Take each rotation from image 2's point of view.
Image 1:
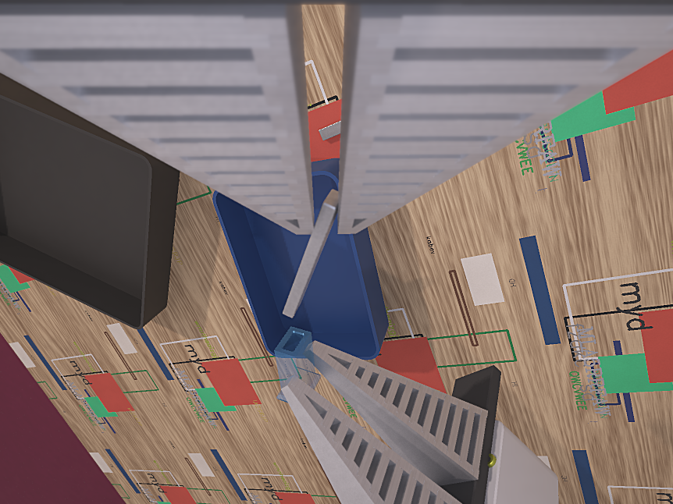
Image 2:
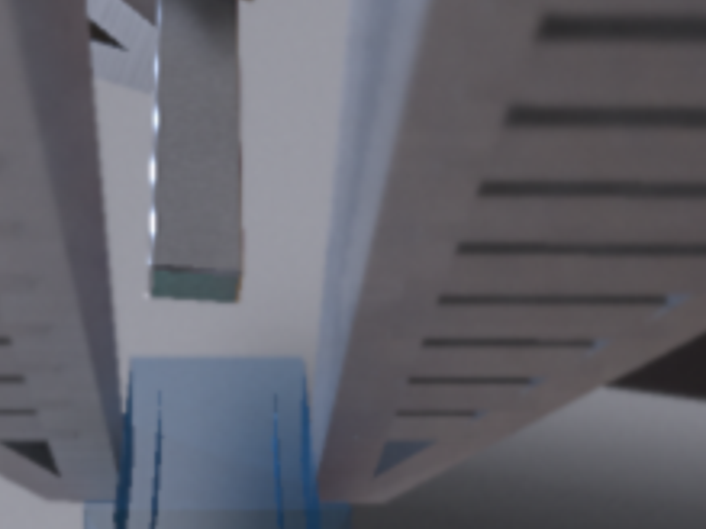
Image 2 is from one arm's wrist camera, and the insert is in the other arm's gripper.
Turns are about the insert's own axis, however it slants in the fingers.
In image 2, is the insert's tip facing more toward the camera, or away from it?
toward
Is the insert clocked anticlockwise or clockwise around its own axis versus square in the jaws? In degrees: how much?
20 degrees anticlockwise
